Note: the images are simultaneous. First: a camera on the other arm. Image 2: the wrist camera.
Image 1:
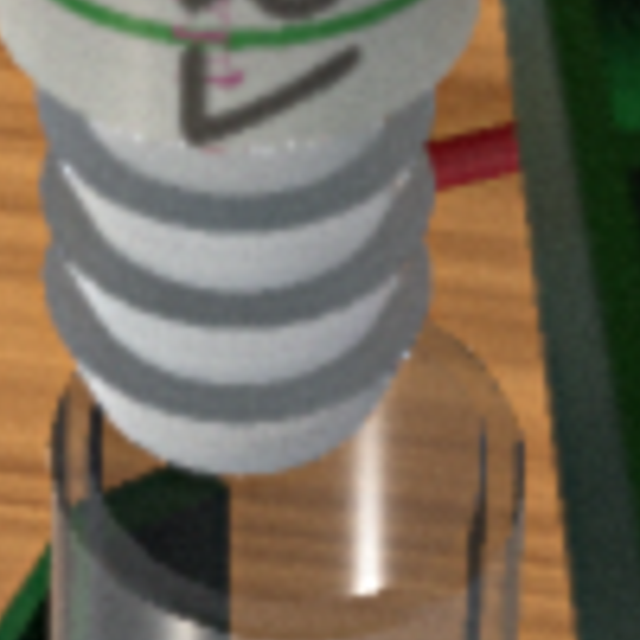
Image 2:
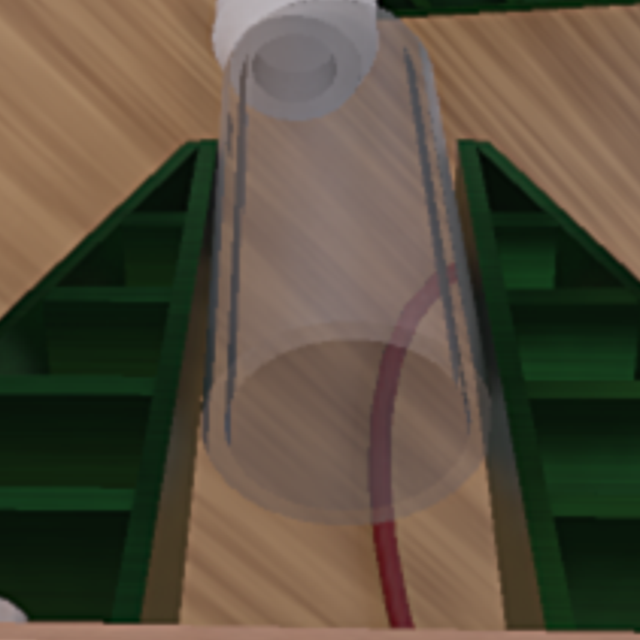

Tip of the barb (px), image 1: (237, 353)
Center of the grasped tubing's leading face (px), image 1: (287, 440)
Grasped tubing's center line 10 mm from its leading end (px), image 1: (283, 619)
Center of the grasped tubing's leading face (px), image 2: (328, 85)
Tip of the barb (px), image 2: (294, 69)
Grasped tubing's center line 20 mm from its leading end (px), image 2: (335, 219)
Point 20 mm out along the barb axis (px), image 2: (289, 206)
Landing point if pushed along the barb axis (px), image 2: (328, 71)
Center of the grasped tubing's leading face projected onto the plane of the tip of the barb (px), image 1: (286, 400)

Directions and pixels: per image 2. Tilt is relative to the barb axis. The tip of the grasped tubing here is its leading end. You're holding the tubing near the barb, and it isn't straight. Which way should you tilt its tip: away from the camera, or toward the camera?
toward

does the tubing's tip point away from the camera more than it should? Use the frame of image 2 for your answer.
yes

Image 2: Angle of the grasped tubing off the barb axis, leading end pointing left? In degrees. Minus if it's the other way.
2

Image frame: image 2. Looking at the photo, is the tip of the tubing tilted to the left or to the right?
To the left.

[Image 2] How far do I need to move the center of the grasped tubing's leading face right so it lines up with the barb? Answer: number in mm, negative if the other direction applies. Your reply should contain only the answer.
-3.5

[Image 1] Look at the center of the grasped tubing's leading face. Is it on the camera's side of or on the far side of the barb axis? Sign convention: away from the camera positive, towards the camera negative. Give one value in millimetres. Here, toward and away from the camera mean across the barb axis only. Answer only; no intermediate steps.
-2.7

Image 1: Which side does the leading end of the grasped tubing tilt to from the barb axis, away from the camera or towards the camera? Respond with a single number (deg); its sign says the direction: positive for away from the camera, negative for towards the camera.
3
